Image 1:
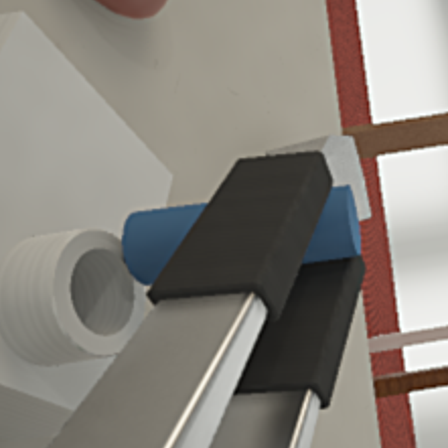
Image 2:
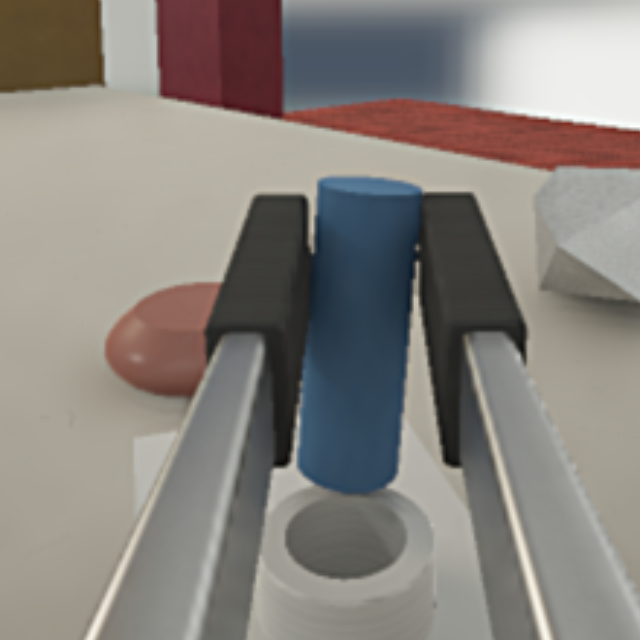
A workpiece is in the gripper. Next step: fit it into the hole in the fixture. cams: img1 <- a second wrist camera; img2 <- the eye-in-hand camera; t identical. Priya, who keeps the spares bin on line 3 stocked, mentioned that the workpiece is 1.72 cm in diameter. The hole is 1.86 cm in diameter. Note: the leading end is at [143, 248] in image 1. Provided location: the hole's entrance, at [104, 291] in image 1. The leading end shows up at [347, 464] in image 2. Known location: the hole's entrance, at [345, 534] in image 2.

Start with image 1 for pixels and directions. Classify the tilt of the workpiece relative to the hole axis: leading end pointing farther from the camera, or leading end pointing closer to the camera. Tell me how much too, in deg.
closer, 6°

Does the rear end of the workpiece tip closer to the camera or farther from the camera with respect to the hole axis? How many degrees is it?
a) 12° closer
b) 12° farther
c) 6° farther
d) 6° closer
c

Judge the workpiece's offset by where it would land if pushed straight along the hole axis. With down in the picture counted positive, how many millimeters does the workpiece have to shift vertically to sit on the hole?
8 mm

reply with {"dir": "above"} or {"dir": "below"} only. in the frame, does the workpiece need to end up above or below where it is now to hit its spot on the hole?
{"dir": "below"}

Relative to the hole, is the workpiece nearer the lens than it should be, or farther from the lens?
Farther

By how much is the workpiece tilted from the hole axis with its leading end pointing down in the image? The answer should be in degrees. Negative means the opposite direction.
-1

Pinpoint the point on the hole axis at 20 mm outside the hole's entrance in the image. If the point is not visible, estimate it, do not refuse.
[200, 276]

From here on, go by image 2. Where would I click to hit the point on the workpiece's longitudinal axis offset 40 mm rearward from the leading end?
[366, 229]

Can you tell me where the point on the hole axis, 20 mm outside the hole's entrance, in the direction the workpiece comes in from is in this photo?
[344, 411]

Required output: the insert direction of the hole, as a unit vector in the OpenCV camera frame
[0.01, 0.99, 0.15]

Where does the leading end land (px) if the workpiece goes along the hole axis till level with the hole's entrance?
[347, 480]

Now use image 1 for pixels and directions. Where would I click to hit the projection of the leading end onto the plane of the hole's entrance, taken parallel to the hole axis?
[130, 250]
